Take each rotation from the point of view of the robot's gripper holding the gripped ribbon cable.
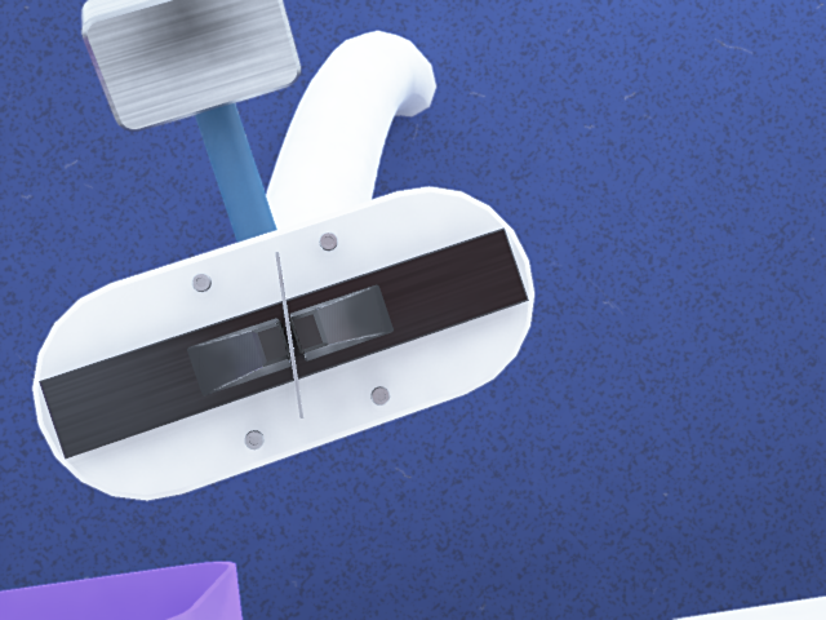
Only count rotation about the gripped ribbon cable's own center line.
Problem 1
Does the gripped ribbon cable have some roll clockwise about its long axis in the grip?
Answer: no
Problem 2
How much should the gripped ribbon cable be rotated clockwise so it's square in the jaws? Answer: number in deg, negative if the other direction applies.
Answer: +10
